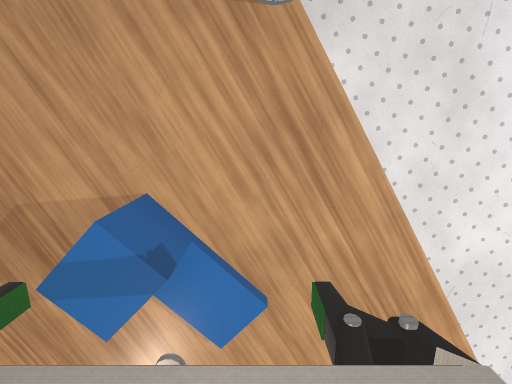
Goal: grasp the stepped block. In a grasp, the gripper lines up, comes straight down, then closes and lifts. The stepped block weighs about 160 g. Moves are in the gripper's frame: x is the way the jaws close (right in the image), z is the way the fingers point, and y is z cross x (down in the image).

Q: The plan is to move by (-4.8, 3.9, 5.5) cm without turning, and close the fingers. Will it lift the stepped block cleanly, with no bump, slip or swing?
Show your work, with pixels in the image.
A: Open fingertips: (39, 296) and (209, 296)
Their height above the table: 3.9 cm
Way in: clear.
The fingers overlap it by 2.2 cm from their tips.
They meet a corner or a slope.
That's too steep for friction to hold.
Answer: No
